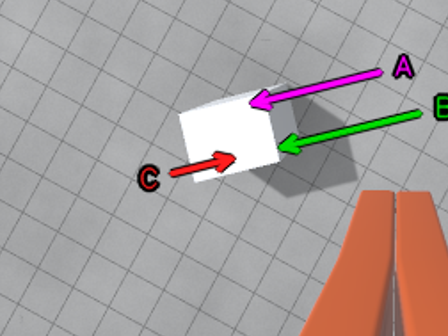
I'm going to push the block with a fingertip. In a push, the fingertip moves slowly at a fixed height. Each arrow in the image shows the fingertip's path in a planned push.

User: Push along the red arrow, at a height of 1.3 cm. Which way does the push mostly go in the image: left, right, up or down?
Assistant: right

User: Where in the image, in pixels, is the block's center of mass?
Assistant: [244, 128]

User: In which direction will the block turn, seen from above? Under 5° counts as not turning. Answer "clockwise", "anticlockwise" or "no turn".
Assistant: anticlockwise
